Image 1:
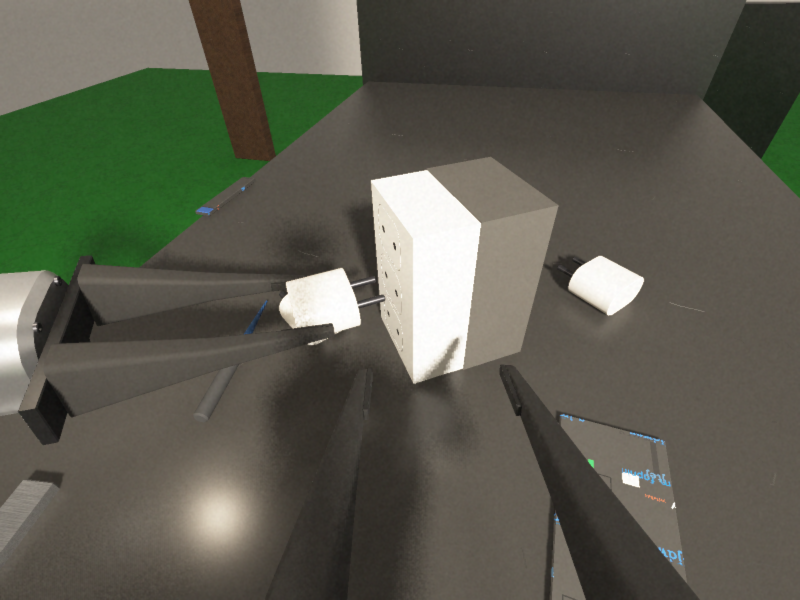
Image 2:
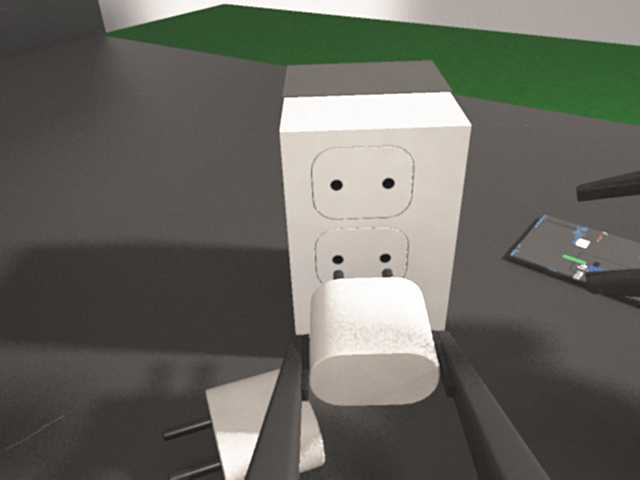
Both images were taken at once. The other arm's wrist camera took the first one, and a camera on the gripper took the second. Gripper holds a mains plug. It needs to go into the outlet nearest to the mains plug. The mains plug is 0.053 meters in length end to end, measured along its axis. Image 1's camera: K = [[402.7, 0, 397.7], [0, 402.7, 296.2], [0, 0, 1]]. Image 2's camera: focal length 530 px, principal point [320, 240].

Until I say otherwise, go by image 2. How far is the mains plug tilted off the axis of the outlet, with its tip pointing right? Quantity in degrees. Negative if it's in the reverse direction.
1

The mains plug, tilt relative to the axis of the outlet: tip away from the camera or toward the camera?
toward

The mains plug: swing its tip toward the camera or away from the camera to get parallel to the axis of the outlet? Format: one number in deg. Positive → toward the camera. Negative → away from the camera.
-2

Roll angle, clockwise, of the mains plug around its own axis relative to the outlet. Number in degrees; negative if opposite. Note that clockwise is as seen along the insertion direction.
0

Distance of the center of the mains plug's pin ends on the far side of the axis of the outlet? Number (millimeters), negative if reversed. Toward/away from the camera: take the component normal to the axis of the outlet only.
1.2
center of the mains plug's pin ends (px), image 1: [379, 288]
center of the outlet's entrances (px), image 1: [391, 283]
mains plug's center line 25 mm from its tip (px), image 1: [340, 298]
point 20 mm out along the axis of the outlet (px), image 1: [359, 291]
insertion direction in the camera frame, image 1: [0.94, -0.25, 0.24]
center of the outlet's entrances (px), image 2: [361, 259]
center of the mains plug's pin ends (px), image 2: [362, 272]
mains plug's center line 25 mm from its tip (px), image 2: [367, 317]
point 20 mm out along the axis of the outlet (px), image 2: [365, 290]
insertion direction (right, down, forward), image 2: [-0.01, -0.55, 0.83]
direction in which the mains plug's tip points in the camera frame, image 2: [0.00, -0.58, 0.82]
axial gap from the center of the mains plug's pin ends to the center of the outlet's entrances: 7.4 mm
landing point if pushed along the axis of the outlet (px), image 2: [361, 261]
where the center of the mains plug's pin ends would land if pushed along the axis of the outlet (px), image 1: [391, 285]

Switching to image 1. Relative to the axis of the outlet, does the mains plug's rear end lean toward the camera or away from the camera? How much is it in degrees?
1° away

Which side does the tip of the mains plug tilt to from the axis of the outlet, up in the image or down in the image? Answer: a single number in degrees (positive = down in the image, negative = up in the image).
-1
